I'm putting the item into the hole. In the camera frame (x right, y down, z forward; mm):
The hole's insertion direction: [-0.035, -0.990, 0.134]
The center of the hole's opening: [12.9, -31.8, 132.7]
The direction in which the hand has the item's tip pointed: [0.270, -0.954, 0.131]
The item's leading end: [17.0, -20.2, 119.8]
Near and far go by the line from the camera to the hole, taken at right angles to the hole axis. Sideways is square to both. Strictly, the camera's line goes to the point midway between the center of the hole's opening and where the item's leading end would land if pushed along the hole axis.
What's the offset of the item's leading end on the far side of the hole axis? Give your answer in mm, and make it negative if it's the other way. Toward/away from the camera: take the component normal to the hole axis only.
-10.7

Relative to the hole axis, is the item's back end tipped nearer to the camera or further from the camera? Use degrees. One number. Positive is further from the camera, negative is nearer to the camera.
-3

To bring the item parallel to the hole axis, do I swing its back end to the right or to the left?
right

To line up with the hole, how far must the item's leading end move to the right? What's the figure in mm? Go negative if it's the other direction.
-5.2
